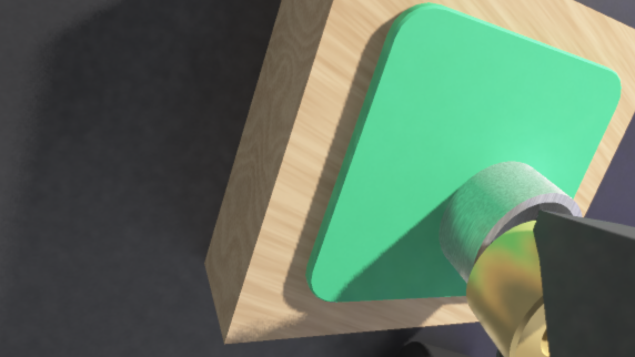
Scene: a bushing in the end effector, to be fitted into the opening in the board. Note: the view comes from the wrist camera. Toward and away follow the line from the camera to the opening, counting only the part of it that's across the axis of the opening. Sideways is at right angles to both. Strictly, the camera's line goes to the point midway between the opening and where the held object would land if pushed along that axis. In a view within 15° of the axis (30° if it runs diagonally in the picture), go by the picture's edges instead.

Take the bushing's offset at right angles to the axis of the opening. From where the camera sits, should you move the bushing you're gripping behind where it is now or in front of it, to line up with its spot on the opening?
Behind
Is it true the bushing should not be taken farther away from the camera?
No
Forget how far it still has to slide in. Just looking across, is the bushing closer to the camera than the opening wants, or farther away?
closer
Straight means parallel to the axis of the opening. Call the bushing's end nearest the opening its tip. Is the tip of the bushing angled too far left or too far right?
Too far right
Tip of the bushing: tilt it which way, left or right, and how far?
1.8° to the left
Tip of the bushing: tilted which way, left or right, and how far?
1.8° to the right
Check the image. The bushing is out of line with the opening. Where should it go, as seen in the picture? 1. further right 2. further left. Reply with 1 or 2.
1
